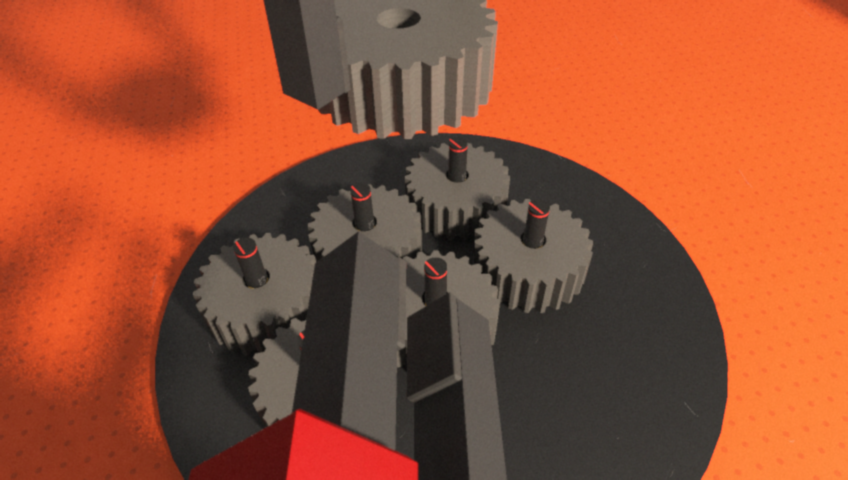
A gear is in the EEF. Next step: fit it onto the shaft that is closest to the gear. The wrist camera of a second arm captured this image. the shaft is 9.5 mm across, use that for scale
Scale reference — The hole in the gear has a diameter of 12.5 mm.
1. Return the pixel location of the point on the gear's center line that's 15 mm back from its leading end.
[399, 39]

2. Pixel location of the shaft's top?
[435, 266]

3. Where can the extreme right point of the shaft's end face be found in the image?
[447, 265]

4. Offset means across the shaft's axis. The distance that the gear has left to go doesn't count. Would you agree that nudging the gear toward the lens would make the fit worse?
No

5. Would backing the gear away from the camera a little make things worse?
Yes

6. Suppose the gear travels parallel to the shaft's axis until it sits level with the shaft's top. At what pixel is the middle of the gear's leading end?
[410, 259]

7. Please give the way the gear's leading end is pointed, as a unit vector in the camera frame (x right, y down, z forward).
[0.01, 0.69, 0.73]

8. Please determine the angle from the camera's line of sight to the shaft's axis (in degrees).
40.1

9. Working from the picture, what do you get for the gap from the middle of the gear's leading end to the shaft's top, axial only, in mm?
83.2

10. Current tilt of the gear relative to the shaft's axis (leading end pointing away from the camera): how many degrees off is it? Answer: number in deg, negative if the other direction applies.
-0.9

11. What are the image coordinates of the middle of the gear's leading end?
[401, 84]

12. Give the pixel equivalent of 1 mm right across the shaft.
2.4
